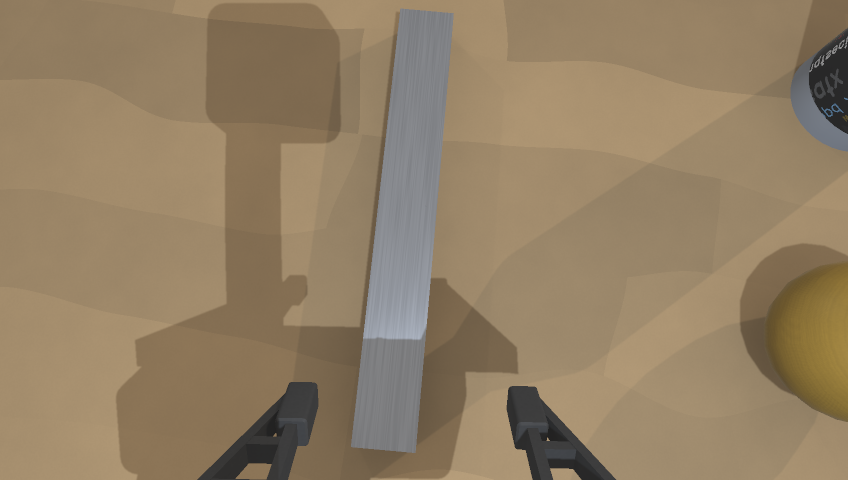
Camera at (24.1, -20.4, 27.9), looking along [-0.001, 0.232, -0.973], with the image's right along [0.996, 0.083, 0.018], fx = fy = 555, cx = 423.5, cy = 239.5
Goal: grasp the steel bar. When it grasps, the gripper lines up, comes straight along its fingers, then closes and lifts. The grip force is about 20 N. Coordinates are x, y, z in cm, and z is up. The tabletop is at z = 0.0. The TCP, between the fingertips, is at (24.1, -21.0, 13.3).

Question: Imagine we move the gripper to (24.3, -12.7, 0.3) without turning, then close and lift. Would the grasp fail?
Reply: Yes.
